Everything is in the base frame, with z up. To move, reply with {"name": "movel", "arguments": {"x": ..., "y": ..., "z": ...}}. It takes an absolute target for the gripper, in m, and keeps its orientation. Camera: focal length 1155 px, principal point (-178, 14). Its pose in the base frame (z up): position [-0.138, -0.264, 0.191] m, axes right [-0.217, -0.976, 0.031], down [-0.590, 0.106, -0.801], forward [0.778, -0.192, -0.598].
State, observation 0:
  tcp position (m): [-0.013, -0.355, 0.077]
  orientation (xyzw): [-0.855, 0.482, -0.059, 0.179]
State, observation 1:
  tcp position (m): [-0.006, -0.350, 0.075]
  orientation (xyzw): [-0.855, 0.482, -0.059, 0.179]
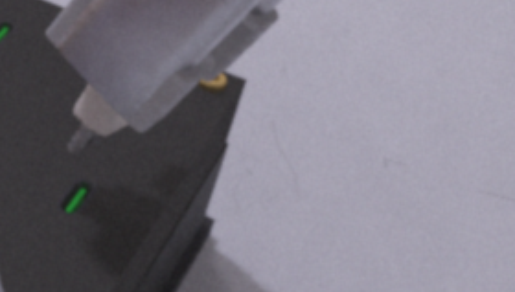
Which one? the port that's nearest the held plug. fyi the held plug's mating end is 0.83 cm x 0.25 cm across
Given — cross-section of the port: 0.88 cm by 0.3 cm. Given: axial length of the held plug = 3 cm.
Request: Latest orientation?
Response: [-0.855, 0.482, -0.059, 0.179]
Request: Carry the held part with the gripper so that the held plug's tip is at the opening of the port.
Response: {"name": "movel", "arguments": {"x": -0.009, "y": -0.349, "z": 0.066}}
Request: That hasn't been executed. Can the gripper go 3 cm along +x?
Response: {"name": "movel", "arguments": {"x": 0.024, "y": -0.350, "z": 0.075}}
